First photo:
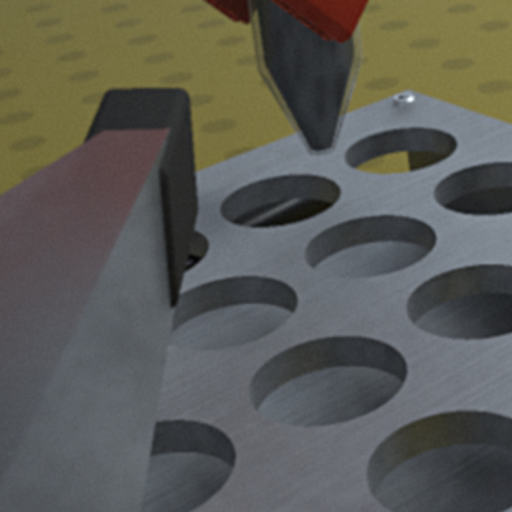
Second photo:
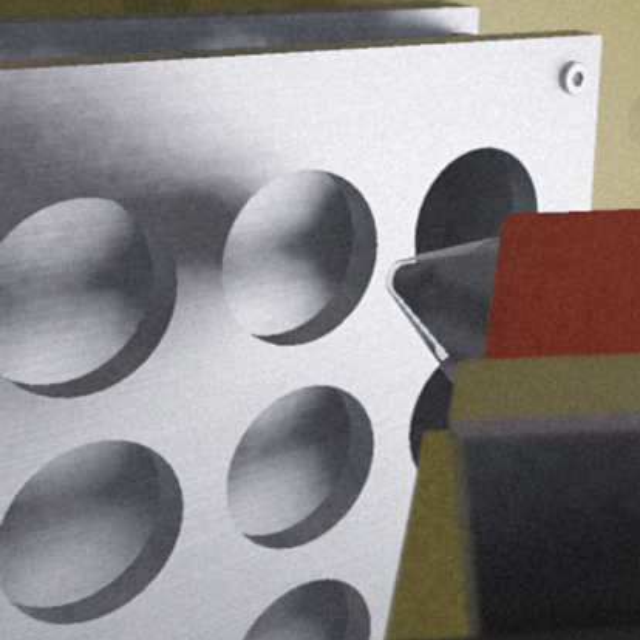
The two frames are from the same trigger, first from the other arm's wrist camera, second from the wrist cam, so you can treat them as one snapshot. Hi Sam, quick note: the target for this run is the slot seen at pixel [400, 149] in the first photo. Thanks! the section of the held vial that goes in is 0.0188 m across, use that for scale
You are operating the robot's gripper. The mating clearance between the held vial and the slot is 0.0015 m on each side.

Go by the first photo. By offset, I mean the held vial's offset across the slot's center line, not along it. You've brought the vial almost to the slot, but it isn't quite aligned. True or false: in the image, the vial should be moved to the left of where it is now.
False
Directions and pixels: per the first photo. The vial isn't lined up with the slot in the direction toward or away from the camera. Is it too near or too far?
Too near
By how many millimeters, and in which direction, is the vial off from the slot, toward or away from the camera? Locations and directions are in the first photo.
11.7 mm toward the camera
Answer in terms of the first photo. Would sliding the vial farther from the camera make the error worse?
No
